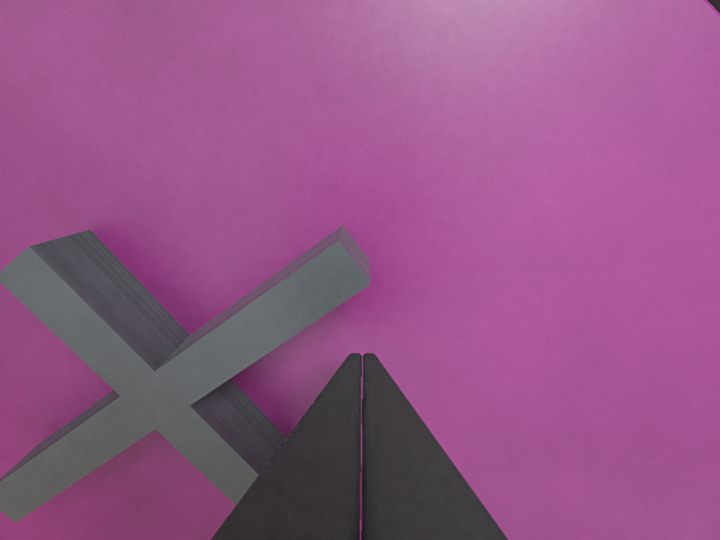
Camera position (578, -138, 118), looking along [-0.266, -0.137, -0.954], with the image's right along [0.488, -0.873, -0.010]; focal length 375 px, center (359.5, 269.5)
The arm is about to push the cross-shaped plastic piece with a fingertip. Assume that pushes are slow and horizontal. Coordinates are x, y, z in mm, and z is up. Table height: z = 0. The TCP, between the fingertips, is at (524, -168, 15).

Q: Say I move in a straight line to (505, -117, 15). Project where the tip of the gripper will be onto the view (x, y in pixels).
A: (186, 336)

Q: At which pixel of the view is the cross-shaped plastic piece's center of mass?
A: (173, 378)

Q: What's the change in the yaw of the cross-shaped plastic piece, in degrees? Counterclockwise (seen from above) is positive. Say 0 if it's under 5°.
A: 19
